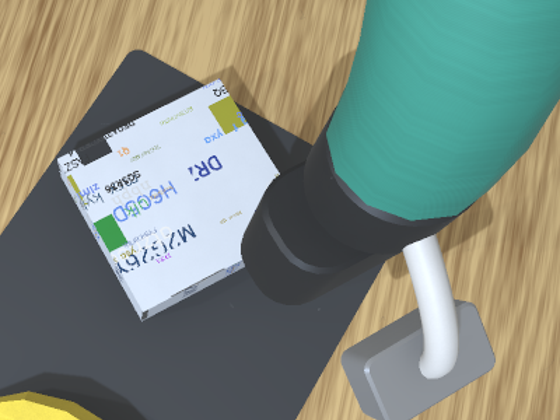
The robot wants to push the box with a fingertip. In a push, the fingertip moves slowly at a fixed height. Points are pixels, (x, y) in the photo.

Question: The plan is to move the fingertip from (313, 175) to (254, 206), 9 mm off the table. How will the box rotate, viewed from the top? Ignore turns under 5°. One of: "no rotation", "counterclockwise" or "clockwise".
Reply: clockwise
